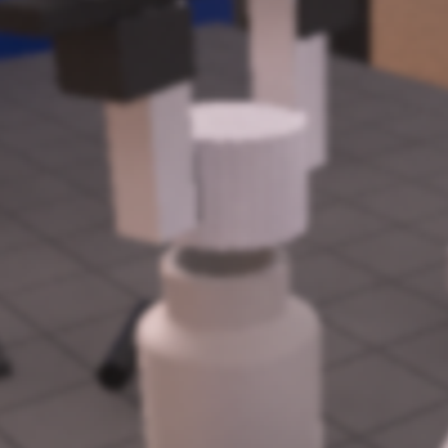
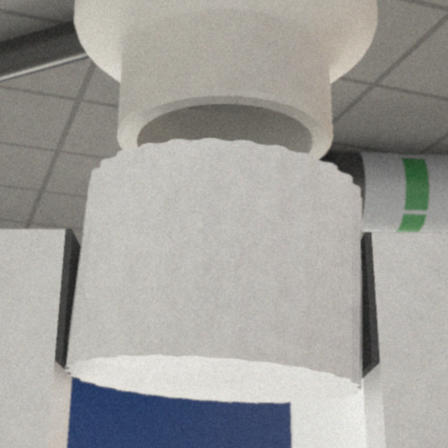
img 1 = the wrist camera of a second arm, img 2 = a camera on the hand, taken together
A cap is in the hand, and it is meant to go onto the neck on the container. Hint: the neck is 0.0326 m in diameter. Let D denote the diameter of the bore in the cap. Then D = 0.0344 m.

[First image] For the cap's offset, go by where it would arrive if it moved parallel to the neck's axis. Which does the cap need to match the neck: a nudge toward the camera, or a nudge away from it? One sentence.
It needs a nudge away from the camera.
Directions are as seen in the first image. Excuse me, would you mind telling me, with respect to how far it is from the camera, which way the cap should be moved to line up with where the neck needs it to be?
Farther from the camera
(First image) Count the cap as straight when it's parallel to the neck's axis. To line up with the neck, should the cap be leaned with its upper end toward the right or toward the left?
Its upper end should be leaned toward the left.
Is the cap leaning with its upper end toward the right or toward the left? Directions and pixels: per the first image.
Its upper end is leaning toward the right.
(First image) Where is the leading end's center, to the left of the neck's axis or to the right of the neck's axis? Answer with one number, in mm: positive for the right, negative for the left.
2
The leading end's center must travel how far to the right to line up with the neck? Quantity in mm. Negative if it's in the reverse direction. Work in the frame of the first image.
-2
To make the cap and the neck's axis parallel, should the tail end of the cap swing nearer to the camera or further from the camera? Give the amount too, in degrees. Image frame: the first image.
3° nearer
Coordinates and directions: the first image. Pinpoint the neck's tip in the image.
(224, 256)
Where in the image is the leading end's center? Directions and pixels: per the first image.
(229, 224)
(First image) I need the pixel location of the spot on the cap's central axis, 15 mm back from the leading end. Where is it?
(228, 166)
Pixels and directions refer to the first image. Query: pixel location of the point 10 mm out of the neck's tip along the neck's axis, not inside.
(222, 219)
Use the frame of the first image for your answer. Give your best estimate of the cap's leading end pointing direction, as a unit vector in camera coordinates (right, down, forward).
[0.00, 0.91, 0.40]
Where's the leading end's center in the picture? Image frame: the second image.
(225, 196)
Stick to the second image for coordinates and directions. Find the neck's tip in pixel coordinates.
(225, 145)
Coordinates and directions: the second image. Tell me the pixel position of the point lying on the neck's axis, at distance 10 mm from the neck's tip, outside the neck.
(224, 207)
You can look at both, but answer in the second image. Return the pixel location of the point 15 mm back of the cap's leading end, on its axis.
(218, 297)
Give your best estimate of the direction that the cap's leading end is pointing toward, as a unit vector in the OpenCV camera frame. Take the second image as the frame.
[0.06, -0.93, 0.36]
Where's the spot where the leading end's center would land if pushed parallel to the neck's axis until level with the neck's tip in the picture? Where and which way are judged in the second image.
(225, 139)
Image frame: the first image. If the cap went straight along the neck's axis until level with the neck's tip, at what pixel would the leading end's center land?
(231, 258)
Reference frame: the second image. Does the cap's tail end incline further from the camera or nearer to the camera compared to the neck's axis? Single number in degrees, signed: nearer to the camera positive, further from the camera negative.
0
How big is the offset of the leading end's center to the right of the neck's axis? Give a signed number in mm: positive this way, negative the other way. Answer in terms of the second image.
0
